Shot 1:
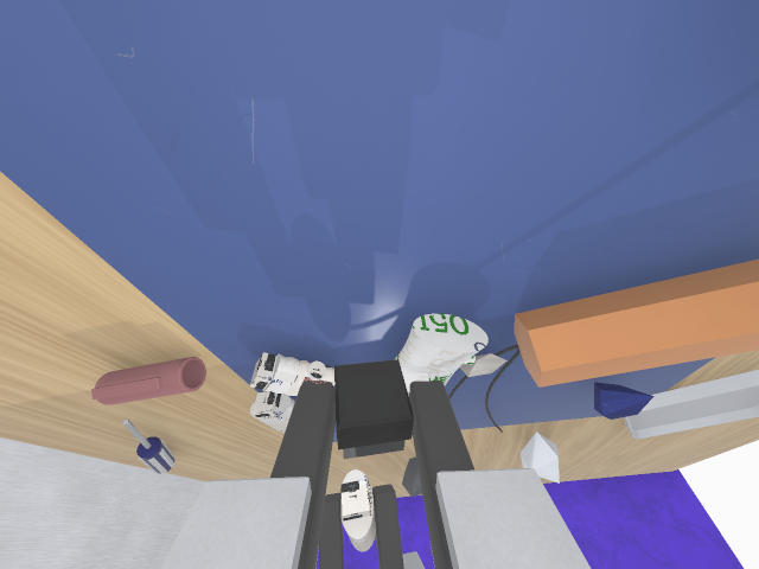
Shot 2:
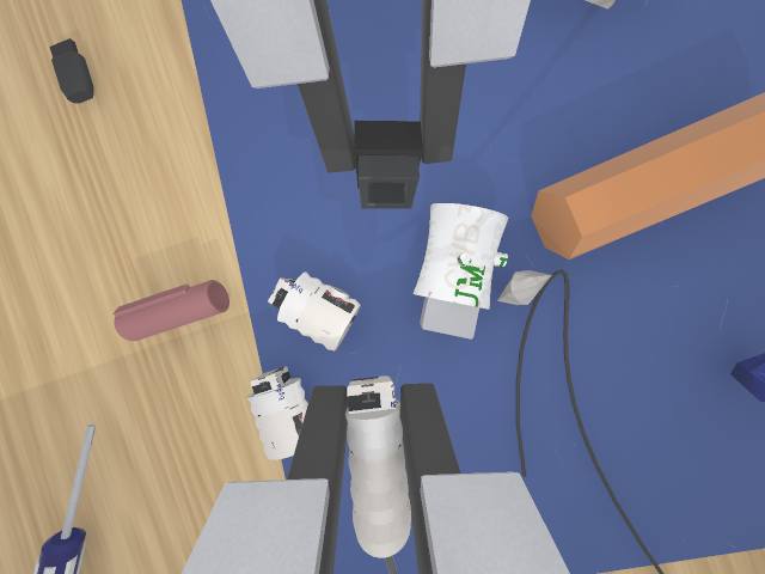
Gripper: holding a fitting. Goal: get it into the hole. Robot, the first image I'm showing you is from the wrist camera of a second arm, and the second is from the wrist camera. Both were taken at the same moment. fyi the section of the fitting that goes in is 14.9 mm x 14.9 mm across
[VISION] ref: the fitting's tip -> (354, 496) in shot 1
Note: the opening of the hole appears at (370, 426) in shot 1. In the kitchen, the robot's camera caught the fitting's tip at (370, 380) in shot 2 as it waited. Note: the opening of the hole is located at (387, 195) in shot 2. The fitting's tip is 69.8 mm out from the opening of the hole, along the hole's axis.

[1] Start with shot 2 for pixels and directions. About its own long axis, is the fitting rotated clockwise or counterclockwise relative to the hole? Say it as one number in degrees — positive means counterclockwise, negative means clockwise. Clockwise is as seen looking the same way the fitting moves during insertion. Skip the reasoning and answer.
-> 0
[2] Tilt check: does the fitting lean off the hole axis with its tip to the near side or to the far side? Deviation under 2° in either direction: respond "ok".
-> near side
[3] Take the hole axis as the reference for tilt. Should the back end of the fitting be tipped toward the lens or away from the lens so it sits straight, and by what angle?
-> Toward the lens, 3°
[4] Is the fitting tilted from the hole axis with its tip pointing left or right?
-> left
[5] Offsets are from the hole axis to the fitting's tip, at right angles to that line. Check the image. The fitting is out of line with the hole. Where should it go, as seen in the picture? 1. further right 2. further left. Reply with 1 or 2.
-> 1
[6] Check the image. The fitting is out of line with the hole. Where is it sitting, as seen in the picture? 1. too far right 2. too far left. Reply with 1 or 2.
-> 2
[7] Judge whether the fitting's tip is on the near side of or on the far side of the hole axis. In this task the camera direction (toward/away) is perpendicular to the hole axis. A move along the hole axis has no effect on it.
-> far side
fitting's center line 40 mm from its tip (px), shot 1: (361, 517)
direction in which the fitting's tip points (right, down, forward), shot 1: [-0.05, -0.78, -0.62]
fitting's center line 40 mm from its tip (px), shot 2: (381, 508)
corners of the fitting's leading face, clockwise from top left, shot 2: (351, 379), (389, 375), (391, 381), (348, 386)
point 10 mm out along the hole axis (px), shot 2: (388, 218)
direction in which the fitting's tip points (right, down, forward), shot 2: [-0.10, -0.98, 0.16]
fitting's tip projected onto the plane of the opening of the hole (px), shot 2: (369, 197)
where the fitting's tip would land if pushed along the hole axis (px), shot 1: (351, 424)
